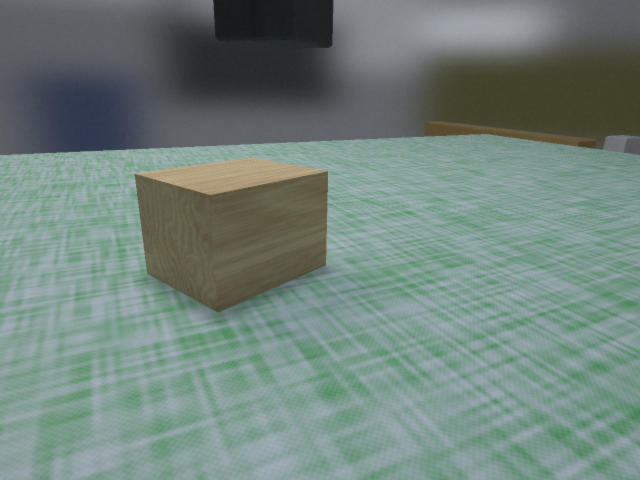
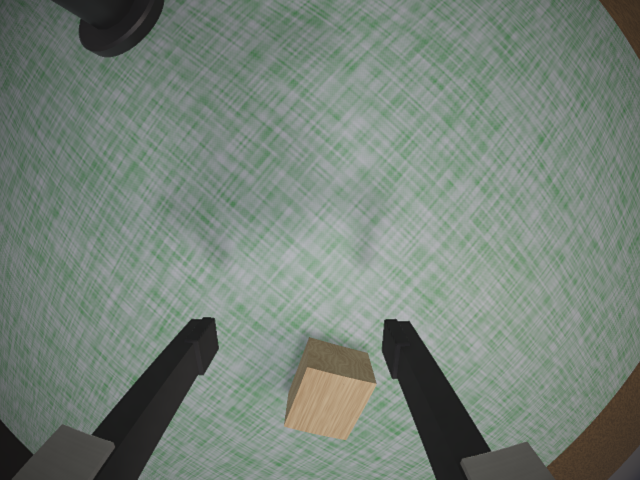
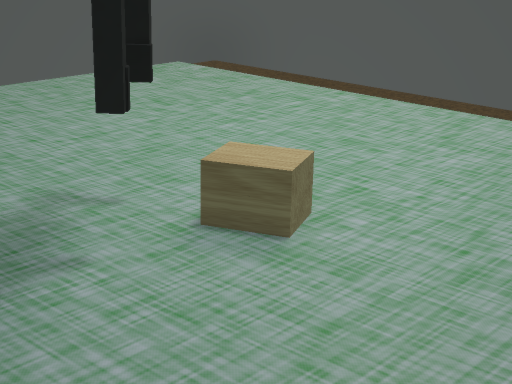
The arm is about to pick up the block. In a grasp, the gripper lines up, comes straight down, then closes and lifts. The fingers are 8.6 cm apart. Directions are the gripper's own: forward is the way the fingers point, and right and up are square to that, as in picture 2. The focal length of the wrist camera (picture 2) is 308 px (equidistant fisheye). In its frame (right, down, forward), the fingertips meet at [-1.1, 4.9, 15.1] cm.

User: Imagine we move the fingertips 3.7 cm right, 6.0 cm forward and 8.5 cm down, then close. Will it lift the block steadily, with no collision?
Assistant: No.

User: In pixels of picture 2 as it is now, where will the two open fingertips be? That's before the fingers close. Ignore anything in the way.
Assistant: [297, 393] and [403, 390]

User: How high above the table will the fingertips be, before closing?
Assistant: 2.8 cm

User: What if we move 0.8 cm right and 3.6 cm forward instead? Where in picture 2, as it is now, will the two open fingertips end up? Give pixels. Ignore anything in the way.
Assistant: [246, 308] and [383, 308]

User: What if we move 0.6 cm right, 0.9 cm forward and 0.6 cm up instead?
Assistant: [231, 317] and [390, 317]

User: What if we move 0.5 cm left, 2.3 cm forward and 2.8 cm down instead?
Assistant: [225, 355] and [364, 358]

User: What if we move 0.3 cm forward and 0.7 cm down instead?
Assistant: [220, 343] and [380, 345]

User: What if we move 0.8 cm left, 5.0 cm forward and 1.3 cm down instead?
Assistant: [230, 317] and [355, 319]

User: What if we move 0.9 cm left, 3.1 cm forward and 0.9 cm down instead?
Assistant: [220, 323] and [357, 325]

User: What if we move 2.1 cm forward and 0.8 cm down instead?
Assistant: [229, 329] and [374, 331]

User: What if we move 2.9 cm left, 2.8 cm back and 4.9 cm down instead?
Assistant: [167, 427] and [326, 442]
